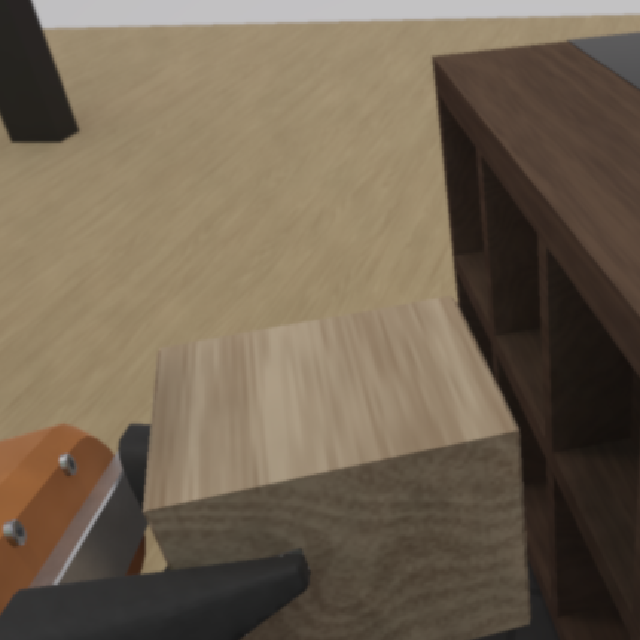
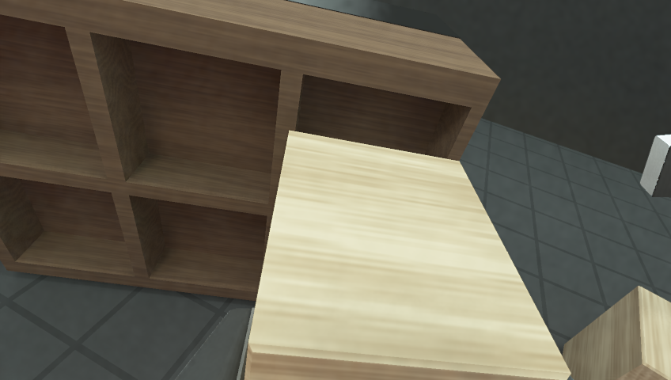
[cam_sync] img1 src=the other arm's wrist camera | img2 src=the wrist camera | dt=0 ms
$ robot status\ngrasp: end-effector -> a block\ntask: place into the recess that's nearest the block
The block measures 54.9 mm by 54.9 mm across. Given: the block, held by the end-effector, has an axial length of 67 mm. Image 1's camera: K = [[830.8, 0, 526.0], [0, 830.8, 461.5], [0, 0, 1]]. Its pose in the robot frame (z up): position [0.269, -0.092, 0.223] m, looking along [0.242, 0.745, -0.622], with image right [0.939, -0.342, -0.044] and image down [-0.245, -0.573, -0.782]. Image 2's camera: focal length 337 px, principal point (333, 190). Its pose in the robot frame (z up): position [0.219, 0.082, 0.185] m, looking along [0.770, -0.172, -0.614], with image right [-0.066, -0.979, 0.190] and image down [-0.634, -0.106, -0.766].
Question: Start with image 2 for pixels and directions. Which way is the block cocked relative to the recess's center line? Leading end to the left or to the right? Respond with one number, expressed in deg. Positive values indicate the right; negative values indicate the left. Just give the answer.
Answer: -1
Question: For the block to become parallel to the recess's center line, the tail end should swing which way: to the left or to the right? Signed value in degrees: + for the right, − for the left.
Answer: -1
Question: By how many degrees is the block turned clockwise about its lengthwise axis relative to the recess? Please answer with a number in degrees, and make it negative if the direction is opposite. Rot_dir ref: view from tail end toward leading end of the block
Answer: 1
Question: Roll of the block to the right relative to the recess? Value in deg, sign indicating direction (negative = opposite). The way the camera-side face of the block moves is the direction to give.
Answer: 1
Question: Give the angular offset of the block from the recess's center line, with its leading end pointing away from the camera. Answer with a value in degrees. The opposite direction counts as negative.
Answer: -1
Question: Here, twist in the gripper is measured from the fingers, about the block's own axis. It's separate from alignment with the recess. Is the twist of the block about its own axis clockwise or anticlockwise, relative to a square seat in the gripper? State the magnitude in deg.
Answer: 16 degrees clockwise
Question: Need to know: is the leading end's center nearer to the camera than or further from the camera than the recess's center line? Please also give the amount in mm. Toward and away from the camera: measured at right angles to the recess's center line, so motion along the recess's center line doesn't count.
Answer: 5 mm further
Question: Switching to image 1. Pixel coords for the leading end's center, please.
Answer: (492, 456)
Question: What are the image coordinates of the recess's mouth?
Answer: (587, 425)
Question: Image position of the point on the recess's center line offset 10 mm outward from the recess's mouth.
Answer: (545, 434)
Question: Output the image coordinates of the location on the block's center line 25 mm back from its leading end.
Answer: (384, 480)
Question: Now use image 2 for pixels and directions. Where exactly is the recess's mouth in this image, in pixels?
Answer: (367, 162)
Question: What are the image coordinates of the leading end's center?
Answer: (355, 208)
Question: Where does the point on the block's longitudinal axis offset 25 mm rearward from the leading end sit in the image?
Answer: (359, 263)
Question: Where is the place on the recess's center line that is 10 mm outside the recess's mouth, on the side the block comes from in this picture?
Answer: (369, 177)
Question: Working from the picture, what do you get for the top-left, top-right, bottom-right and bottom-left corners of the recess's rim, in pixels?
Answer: (303, 74), (471, 107), (414, 226), (284, 206)
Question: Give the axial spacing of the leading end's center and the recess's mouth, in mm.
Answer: 21
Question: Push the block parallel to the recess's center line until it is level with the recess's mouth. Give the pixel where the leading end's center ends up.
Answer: (353, 174)
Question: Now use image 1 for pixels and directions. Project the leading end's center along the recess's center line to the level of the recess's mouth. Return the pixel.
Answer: (581, 438)
